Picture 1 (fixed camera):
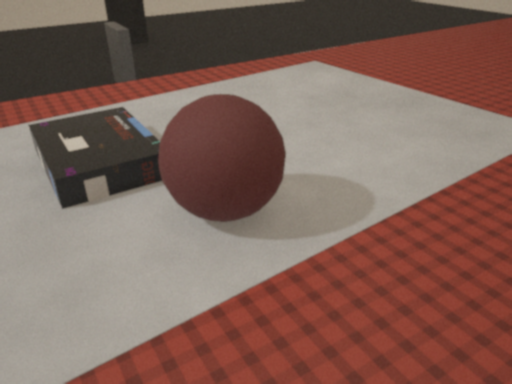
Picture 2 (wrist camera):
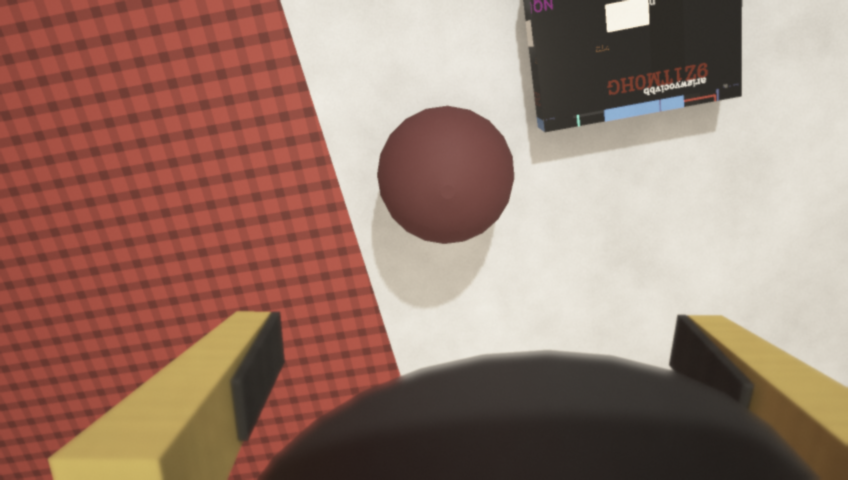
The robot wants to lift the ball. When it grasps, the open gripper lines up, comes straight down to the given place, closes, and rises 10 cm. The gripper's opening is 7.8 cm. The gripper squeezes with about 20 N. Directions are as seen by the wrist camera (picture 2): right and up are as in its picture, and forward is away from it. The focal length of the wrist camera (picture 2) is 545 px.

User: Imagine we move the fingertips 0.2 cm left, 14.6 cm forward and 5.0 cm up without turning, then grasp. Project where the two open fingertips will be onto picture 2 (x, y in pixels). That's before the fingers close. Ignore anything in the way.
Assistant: (359, 175) and (525, 176)

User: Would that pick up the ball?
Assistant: Yes

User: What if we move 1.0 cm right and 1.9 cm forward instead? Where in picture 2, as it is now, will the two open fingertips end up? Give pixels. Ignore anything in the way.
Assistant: (344, 322) and (676, 324)

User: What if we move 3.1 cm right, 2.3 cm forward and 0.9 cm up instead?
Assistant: (435, 282) and (756, 284)

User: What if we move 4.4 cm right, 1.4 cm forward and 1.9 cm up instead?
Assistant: (494, 242) and (841, 244)

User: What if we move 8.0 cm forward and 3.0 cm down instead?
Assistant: (342, 380) and (566, 382)
